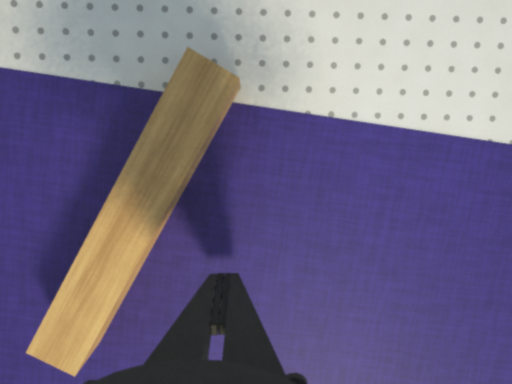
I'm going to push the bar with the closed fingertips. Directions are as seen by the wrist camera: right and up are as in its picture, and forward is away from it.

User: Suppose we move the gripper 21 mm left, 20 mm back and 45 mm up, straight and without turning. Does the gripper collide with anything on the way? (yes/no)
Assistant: yes
